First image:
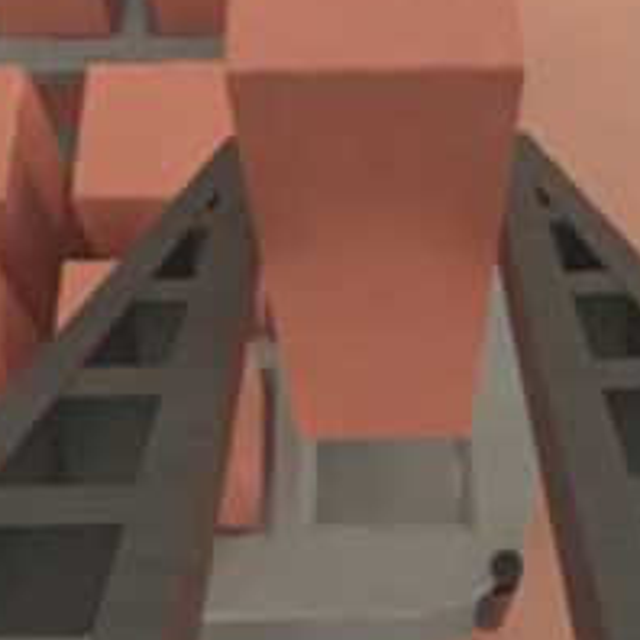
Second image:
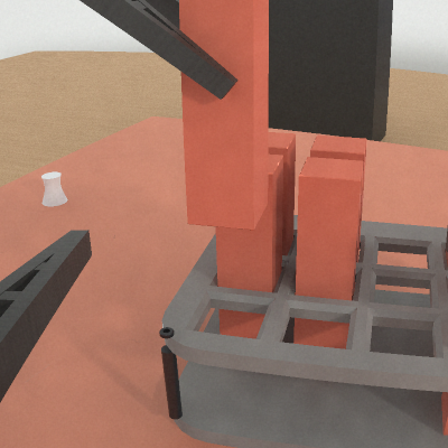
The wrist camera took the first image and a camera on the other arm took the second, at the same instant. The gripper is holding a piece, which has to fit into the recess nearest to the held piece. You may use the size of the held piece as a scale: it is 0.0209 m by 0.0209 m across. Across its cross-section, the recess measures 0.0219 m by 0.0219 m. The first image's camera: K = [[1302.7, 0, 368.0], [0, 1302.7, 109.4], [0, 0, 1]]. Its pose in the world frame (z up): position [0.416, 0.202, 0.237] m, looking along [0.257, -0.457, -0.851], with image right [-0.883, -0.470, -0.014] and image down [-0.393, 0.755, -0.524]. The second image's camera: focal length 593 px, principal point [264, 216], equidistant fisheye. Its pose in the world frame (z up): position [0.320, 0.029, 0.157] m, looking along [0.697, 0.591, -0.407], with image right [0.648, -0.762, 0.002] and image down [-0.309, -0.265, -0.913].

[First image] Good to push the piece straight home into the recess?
Yes. It's lined up and straight, so guide it straight in.
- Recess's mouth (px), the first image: [385, 447]
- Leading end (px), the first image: [382, 357]
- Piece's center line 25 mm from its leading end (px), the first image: [380, 275]
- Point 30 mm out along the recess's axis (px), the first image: [385, 378]
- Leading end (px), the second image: [229, 214]
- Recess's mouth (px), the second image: [231, 313]
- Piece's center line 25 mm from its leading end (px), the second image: [227, 138]
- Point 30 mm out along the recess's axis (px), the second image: [229, 236]
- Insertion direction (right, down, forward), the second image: [0.00, 0.91, 0.41]
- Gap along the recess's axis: 38 mm
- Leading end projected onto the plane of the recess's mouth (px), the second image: [231, 313]
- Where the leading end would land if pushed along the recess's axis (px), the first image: [383, 447]
